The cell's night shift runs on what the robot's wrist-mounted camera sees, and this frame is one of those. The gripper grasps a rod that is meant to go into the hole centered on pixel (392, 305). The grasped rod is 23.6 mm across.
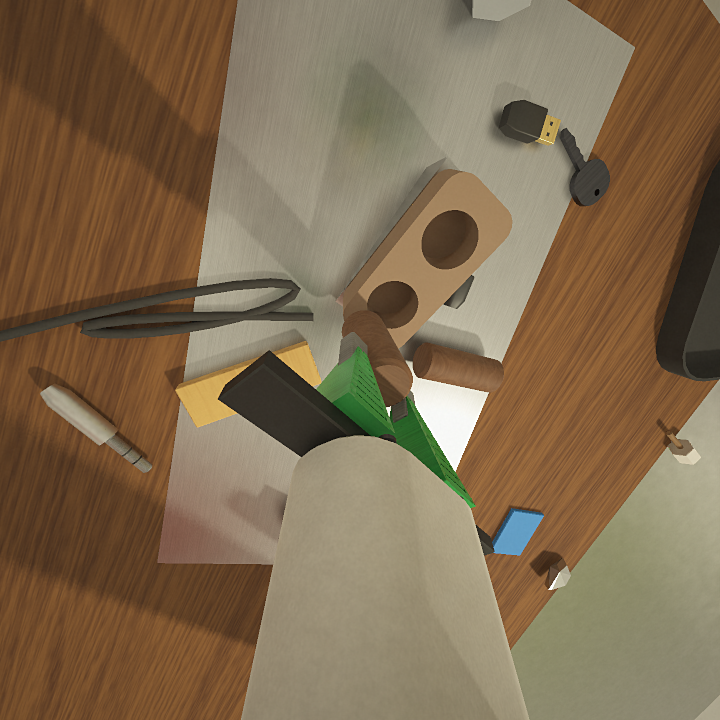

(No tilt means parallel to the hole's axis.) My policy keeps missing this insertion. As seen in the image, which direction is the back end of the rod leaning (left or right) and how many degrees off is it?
Right, 7 degrees
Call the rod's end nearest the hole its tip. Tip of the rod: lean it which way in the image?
Right
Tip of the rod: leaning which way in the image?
Left
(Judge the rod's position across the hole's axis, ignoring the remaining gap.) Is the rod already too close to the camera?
No
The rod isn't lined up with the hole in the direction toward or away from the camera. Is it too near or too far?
Too far
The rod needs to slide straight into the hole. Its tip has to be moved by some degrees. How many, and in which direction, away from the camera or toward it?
4 degrees, toward the camera.
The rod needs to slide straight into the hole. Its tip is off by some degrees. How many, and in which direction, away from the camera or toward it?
4 degrees, away from the camera.
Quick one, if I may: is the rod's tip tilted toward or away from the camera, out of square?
Away
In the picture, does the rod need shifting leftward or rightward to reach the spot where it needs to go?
It needs shifting rightward.
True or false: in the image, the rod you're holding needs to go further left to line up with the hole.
False
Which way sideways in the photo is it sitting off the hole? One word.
left
